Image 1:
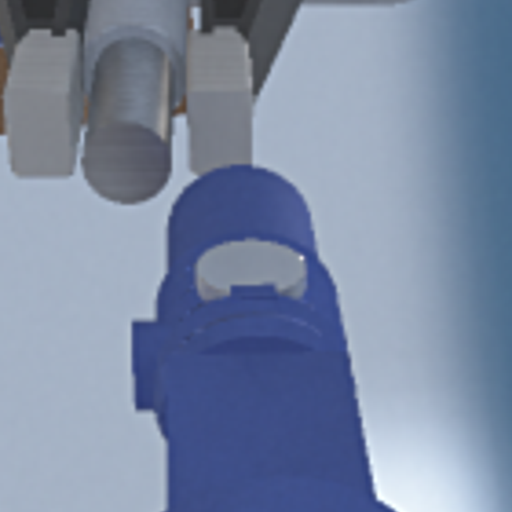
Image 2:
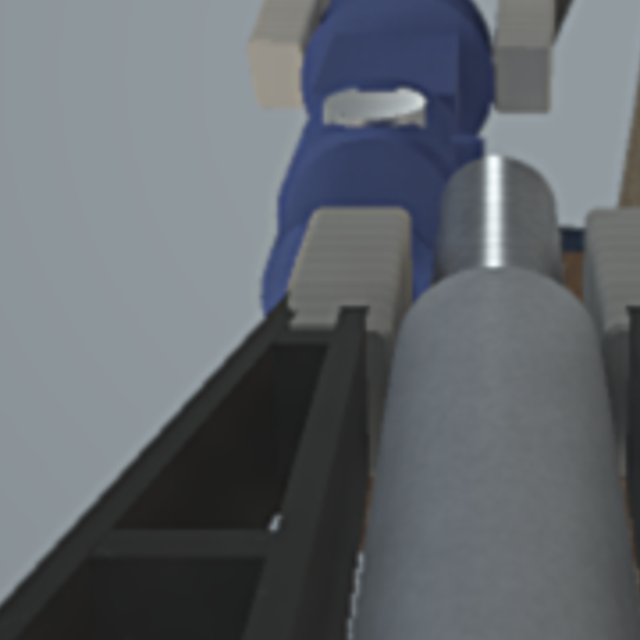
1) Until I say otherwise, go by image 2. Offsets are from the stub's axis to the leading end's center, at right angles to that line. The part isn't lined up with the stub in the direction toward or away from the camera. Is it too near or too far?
Too far
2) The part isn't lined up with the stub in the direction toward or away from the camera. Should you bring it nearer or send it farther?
Nearer
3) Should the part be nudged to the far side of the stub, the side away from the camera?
No
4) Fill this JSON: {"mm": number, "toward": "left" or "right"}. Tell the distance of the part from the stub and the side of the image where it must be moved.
{"mm": 15.5, "toward": "right"}
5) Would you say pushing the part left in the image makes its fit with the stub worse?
Yes
